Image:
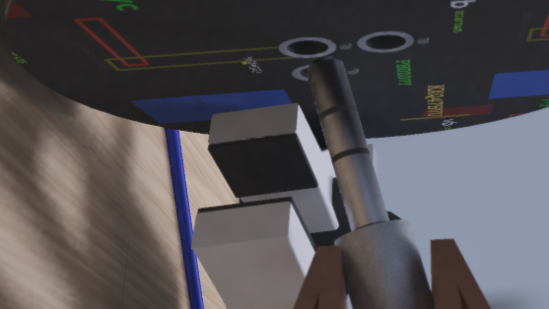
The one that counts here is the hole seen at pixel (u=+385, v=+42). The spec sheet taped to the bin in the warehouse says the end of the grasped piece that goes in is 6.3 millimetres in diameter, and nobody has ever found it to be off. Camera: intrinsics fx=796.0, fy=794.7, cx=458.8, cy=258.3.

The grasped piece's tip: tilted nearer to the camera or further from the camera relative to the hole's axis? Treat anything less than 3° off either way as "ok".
further
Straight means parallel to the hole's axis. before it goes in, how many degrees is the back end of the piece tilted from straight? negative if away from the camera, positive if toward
+4°
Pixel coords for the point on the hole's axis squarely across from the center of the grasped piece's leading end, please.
(387, 59)
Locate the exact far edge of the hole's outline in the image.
(385, 49)
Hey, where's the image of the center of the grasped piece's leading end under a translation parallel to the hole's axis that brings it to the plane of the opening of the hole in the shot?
(321, 45)
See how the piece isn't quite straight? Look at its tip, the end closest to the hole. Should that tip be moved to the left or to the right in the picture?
Right
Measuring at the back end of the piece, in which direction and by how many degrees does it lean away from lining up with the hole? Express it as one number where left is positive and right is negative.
-11°
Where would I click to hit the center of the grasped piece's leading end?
(323, 62)
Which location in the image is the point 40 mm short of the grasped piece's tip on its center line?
(389, 292)
